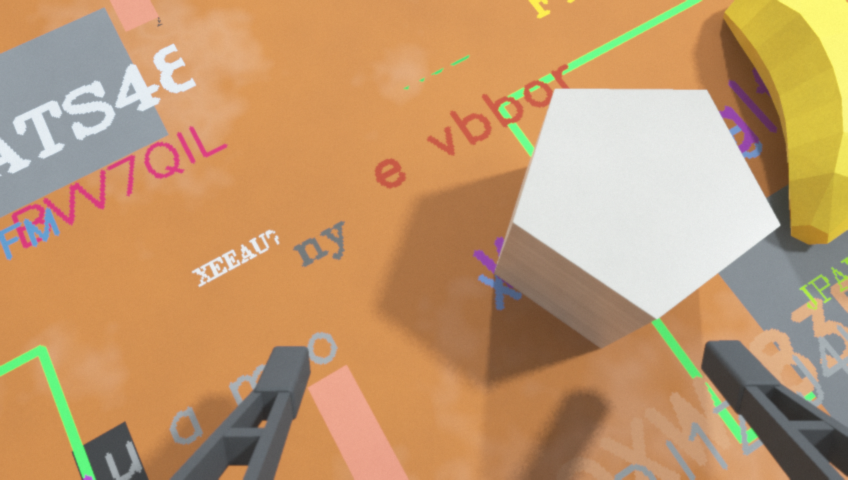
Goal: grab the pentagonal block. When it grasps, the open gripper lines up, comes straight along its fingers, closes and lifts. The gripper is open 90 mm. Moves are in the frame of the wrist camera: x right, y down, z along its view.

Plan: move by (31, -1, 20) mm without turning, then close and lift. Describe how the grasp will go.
It slips out as the fingers close.
